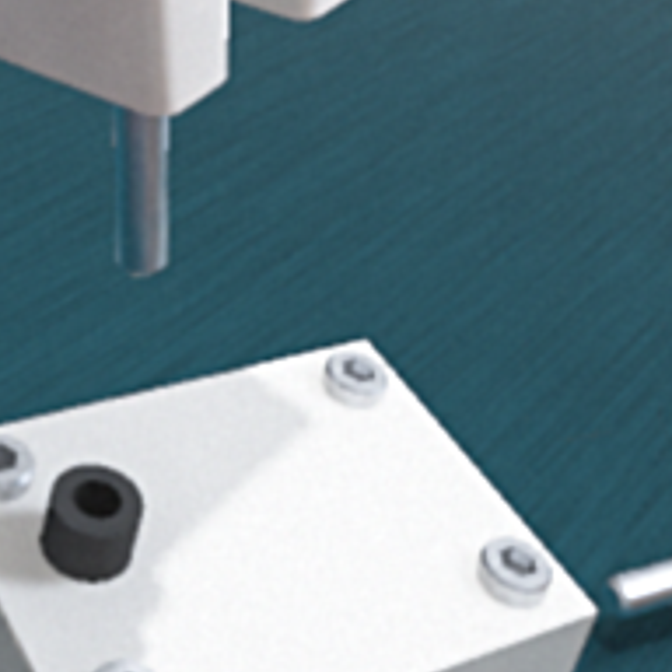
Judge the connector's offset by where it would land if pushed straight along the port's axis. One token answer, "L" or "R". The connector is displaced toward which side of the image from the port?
L

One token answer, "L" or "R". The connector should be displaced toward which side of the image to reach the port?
R

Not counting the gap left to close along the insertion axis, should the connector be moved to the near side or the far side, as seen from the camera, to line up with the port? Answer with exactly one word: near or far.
near

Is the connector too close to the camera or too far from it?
Too far

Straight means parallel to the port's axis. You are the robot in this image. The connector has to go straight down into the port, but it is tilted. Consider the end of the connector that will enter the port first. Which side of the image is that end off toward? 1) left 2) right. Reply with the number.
2

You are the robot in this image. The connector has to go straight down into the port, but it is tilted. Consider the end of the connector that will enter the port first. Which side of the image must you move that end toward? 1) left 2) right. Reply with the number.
1
